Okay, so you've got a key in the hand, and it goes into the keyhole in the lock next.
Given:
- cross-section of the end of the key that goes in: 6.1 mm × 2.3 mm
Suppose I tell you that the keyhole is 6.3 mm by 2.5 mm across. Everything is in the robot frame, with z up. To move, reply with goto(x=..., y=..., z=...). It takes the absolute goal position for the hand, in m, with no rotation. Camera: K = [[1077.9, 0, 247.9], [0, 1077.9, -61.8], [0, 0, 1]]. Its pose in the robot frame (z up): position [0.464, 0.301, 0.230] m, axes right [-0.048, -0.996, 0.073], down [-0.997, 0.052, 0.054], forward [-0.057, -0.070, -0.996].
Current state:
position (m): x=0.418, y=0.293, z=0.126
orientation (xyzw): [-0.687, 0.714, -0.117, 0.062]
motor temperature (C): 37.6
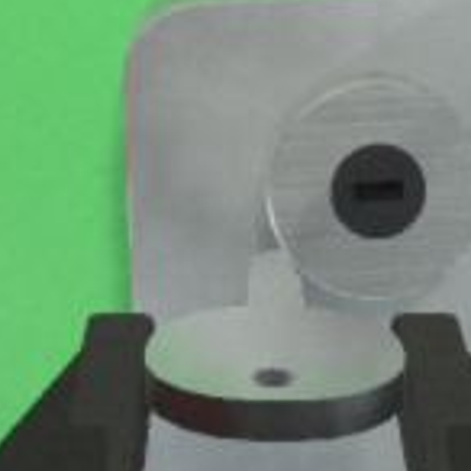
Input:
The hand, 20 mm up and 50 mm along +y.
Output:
goto(x=0.418, y=0.343, z=0.146)
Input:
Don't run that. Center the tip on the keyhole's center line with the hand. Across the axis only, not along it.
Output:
goto(x=0.425, y=0.280, z=0.126)
